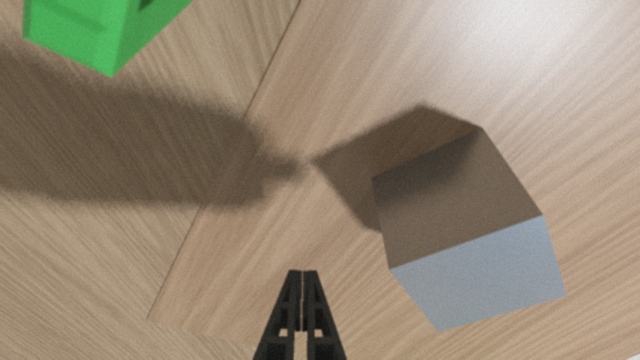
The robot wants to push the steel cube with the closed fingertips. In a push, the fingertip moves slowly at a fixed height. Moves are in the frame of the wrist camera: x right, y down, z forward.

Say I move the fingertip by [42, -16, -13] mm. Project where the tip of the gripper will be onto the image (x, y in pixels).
[426, 239]

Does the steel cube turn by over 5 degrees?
Yes

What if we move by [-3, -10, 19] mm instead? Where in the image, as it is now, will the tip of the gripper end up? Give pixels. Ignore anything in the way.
[298, 242]

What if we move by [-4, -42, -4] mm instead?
[289, 163]

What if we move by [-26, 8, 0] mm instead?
[233, 299]

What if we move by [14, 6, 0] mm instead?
[340, 294]

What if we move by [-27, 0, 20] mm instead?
[242, 264]

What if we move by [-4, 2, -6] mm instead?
[290, 287]
